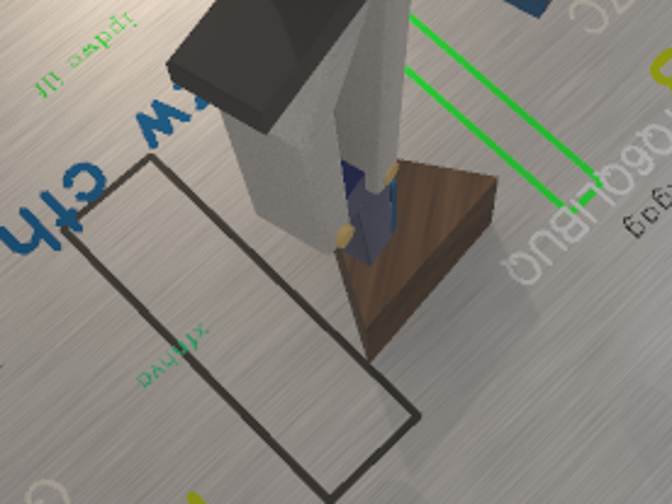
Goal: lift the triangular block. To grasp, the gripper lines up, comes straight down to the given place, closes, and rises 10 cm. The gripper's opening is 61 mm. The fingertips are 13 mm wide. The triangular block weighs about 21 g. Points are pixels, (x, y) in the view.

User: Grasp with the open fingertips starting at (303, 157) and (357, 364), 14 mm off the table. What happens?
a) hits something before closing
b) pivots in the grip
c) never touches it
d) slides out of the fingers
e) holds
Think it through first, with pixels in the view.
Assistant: Way in: clear.
The fingers overlap it by 16 mm from their tips.
Width at the pads: 53 mm
Once gripped, the pads press on it head-on.
Weight: about 21 g
Center of mass: (391, 236), 14 mm horizontally from the middle of where it's gripped
The pads can hold that.
Answer: e
